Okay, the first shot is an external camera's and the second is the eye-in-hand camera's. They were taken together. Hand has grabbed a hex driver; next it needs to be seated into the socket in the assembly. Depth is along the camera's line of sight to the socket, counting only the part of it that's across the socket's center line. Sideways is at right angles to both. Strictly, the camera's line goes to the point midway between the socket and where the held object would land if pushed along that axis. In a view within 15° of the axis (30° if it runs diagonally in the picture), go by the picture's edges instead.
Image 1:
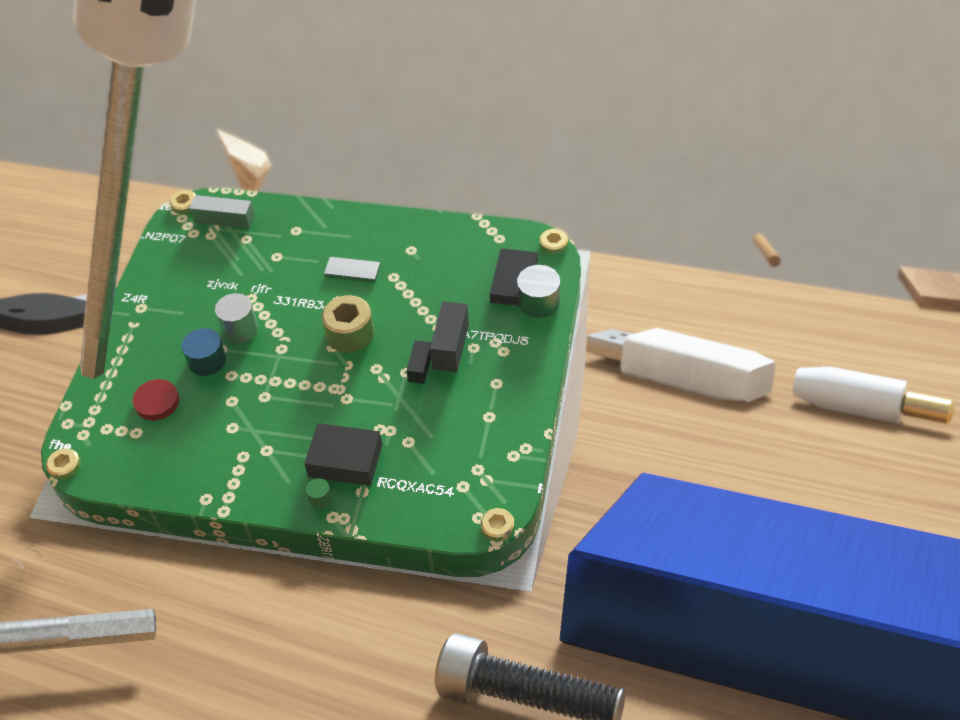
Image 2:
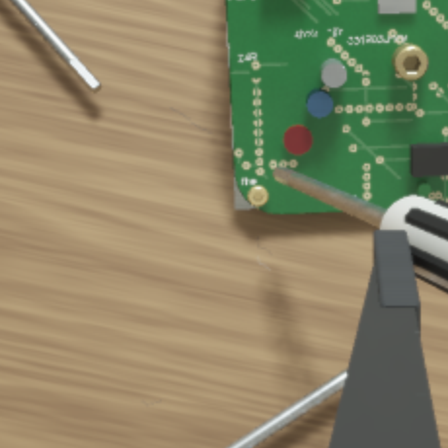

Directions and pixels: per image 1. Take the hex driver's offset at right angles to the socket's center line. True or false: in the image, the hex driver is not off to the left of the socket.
False

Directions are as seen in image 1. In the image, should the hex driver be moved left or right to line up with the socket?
Right

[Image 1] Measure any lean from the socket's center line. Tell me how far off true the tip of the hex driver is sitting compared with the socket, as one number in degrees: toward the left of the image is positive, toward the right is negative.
19°

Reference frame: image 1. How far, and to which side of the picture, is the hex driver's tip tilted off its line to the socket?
19° to the left

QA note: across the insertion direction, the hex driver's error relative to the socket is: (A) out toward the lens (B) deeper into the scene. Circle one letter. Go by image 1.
A

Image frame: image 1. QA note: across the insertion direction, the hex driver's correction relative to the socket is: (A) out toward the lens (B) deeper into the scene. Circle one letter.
B
